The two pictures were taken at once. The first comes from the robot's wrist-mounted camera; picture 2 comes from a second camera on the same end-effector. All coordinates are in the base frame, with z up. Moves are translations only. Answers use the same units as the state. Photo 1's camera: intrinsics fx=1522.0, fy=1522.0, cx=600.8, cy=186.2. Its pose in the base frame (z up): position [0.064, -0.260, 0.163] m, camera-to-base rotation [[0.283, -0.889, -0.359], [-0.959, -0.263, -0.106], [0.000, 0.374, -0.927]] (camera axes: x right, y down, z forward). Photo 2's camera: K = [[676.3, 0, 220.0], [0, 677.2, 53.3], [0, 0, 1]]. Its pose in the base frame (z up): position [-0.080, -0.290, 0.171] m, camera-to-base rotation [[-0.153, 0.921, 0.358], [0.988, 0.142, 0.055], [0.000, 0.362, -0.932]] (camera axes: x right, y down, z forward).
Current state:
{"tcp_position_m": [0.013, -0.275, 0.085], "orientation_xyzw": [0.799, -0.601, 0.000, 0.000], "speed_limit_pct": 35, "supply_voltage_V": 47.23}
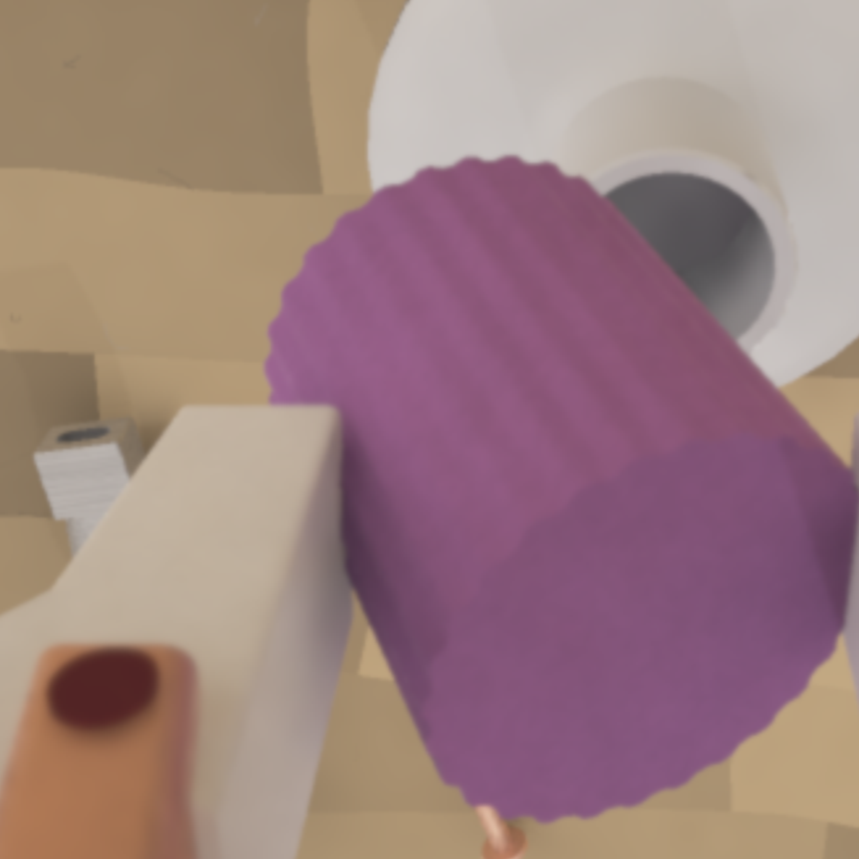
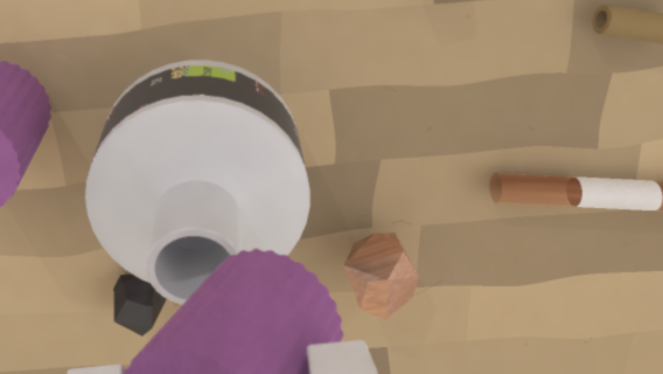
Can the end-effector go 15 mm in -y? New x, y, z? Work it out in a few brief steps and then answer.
Now at [0.013, -0.275, 0.085]
Move by [0.000, -0.015, 0.000]
x: 0.013 + 0.000 = 0.013
y: -0.275 - 0.015 = -0.290
z: 0.085 + 0.000 = 0.085
So: [0.013, -0.290, 0.085]
